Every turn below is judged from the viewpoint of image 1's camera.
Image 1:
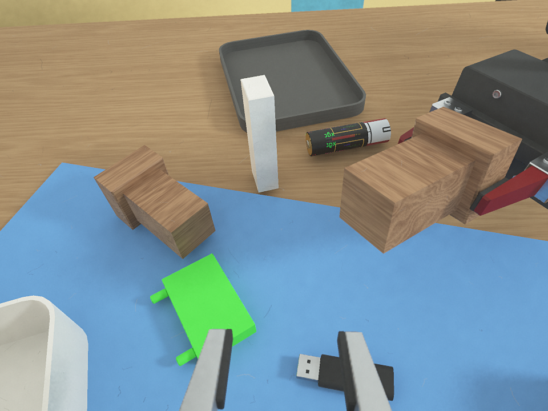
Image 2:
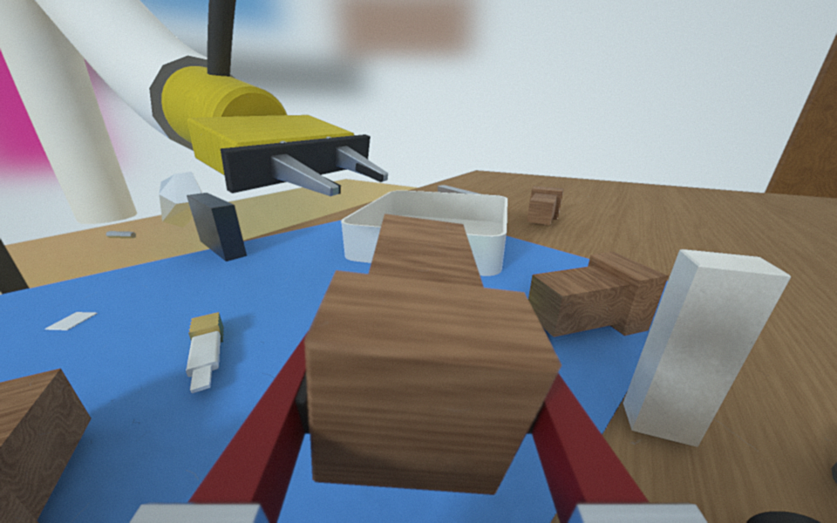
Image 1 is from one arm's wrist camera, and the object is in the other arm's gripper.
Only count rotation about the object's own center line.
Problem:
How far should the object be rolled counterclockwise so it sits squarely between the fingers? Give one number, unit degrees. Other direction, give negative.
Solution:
-7.9
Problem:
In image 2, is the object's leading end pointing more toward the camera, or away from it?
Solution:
away
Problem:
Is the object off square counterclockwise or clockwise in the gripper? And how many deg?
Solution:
counterclockwise, 7.9°
